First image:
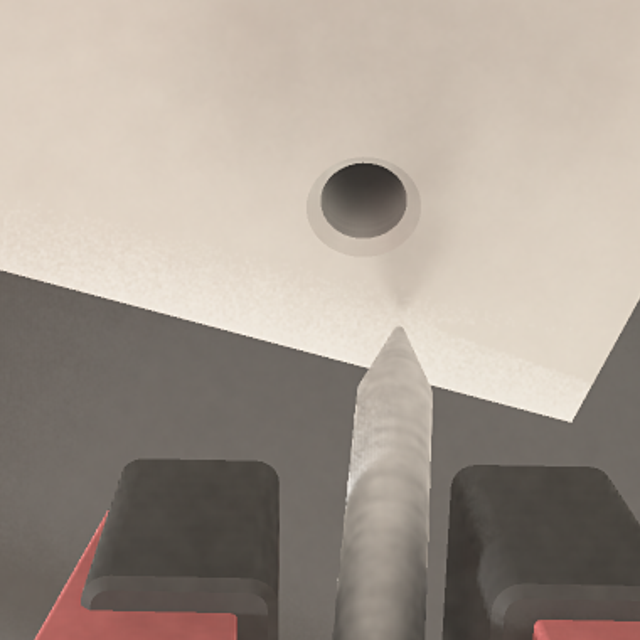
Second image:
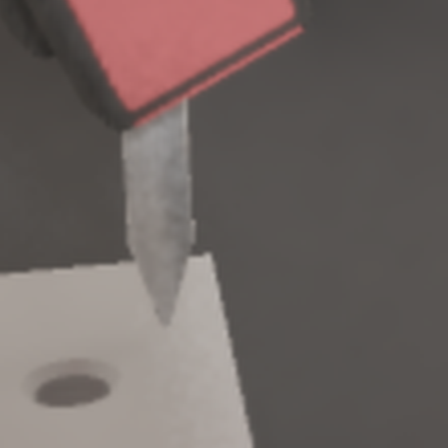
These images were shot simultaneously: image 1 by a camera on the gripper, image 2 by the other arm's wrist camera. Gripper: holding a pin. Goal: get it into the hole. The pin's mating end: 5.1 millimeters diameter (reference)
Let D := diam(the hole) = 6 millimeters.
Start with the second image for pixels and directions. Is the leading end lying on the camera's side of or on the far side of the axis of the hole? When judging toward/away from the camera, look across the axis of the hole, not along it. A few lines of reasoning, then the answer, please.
The second image: leading end at [165, 324], hole at [71, 382]
The first image: leading end at [399, 330], hole at [363, 208]
Let g be the gap along the axis, d the offset away from the second image's camera, and s the offset to the right in the second image
s ≈ 7.9 mm
In the second image it looks 3.9 mm out along the axis: 0.88 g + 0.47 d - 0.01 s = 3.9
In the first image it looks 2.6 mm across the axis (right is positive): 0.95 d - 0.32 s = 2.6
Solving: g = 1.6 mm, d = 5.4 mm
Answer: far side
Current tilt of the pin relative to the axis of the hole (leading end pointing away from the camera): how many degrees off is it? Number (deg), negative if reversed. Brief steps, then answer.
If it were straight, the pin would be seen about 63° from end-on
It's seen about 60° from end-on
Its rear end leans 63 - 60 = 3° towards the camera, so its leading end points away from the camera
Answer: +3
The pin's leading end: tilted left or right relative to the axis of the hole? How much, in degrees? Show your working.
Leading end at [165, 324]
10 mm back along its center line: [159, 216]
If it were straight, that would be at [156, 213]
The difference has a component of 3.2 px right
At about 12.7 px/mm, that's 3.2 / 12.7 = 0.3 mm
Its rear end leans asin(0.3 / 10) = 2° that way, so its leading end points left
Answer: left, 2°
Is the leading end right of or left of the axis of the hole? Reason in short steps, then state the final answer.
Leading end at [165, 324], hole at [71, 382]
Gap along the axis ≈ 1.6 mm
Pushed straight in, it lands at [166, 341]
Its miss has a component of 99.1 px right
Scale that way ≈ 12.6 px/mm
Offset = 99.1 / 12.6 = 7.9 mm
Answer: right
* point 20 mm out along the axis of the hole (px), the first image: [362, 382]
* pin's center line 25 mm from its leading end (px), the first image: [382, 578]
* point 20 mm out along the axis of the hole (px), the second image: [46, 151]
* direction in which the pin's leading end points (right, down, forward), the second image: [-0.04, 0.87, 0.48]
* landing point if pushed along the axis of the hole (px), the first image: [398, 317]
